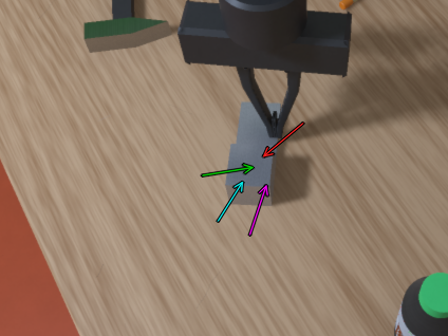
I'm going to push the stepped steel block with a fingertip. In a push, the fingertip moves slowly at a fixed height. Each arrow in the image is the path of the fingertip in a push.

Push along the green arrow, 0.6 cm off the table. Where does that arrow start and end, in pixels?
From [202, 175] to [252, 167]

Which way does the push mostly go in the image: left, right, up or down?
right

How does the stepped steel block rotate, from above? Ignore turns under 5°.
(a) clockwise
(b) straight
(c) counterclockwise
b
